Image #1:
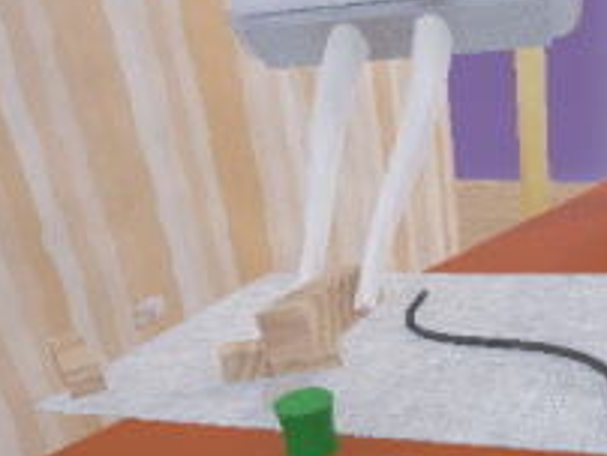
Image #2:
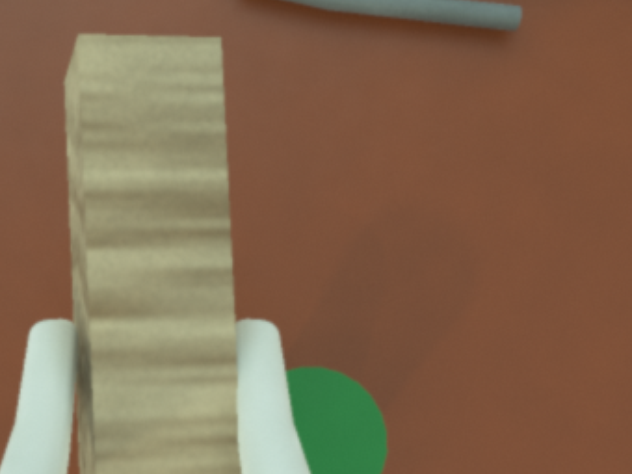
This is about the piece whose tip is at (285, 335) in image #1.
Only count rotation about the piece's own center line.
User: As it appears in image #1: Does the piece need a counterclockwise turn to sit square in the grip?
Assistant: no
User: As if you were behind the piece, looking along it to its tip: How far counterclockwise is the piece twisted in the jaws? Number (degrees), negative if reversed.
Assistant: -10
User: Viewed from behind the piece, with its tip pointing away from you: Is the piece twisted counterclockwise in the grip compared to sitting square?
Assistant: no
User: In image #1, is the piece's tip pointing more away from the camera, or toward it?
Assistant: toward
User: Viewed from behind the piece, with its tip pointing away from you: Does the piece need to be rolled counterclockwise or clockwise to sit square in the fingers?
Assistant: counterclockwise
